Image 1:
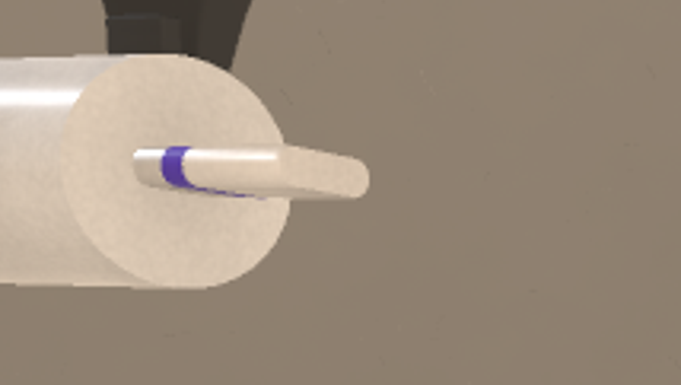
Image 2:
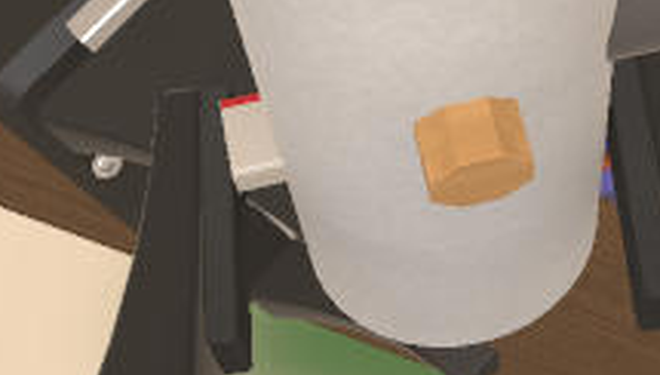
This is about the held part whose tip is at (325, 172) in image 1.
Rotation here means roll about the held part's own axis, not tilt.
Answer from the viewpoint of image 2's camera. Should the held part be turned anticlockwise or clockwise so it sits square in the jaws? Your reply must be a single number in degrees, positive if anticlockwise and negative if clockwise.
-8

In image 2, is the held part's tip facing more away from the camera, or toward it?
away
